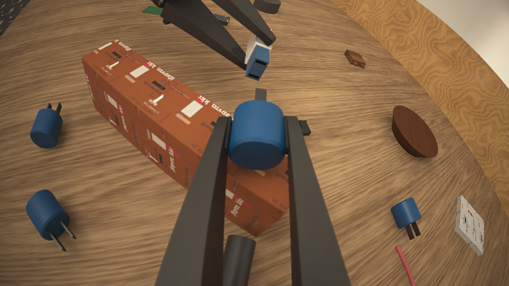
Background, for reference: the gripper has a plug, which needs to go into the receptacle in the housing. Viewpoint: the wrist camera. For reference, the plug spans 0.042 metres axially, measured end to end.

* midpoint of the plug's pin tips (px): (259, 96)
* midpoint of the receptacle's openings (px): (257, 69)
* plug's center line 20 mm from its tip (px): (257, 122)
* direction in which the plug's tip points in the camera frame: [-0.01, -0.79, 0.61]
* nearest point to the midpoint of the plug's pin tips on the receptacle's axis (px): (255, 97)
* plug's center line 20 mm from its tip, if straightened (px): (258, 121)
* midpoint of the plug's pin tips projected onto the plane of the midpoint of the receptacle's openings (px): (260, 69)

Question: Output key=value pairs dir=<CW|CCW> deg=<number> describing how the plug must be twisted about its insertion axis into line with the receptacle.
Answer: dir=CW deg=13.1

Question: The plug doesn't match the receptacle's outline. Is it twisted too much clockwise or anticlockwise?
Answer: anticlockwise

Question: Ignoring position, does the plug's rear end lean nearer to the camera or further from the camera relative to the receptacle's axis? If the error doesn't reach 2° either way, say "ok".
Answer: ok

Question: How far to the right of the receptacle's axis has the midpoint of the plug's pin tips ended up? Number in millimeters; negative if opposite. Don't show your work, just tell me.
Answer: 2

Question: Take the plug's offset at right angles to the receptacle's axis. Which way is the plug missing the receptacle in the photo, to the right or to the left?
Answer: It's missing it to the right.

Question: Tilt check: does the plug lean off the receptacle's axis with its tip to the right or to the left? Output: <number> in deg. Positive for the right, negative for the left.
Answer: 0.2

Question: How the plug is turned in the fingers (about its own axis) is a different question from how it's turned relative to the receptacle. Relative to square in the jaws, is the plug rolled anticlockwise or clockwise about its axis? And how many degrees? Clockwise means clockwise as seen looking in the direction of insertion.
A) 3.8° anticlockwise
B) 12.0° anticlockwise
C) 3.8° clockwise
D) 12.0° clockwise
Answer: D

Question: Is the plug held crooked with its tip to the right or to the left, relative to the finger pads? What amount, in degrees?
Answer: 0.3° right

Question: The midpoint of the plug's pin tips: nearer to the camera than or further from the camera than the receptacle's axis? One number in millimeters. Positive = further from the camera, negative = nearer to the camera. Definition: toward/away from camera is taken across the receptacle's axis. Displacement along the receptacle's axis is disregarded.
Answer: -1
